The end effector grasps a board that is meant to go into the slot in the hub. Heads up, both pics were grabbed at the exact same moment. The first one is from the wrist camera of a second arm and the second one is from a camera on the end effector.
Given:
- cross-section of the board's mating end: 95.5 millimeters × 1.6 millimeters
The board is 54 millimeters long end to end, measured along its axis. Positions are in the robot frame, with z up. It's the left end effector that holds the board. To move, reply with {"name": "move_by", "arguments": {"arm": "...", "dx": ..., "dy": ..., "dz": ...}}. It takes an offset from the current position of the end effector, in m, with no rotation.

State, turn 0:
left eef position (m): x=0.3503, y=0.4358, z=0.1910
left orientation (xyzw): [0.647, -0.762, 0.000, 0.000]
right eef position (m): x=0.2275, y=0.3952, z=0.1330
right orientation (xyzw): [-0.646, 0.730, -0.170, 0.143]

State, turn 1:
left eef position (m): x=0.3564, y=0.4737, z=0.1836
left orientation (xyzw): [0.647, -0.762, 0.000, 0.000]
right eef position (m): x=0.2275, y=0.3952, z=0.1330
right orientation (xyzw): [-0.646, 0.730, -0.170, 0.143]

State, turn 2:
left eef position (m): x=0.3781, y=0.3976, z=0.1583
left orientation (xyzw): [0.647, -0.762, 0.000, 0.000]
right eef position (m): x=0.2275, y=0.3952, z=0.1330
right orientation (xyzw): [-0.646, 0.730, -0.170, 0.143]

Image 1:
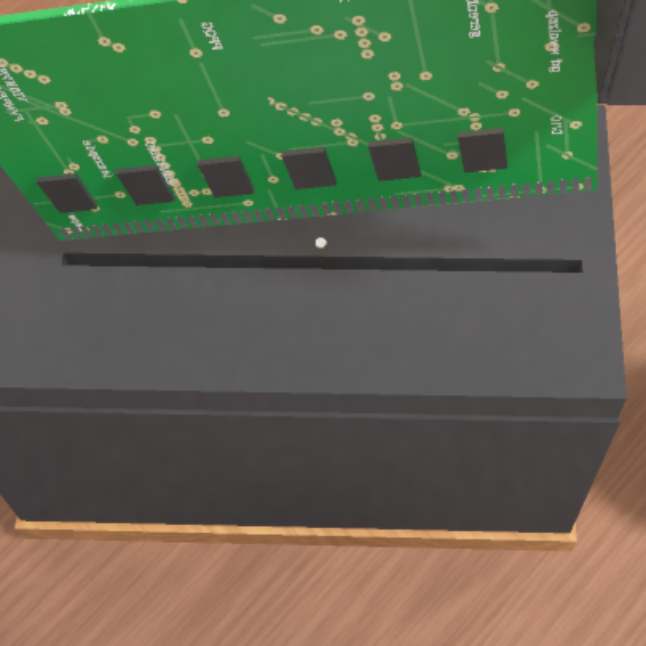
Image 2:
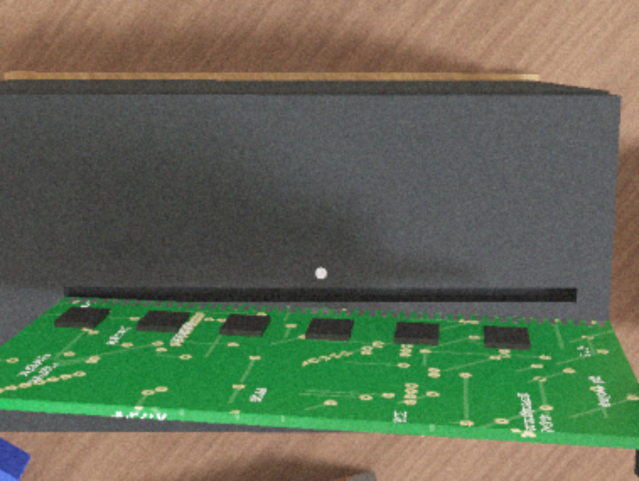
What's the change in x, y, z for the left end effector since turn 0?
x=0.0278, y=-0.0382, z=-0.0327

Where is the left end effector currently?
x=0.3781, y=0.3976, z=0.1583

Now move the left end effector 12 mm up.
{"name": "move_by", "arguments": {"arm": "left", "dx": 0.0000, "dy": 0.0000, "dz": 0.0120}}
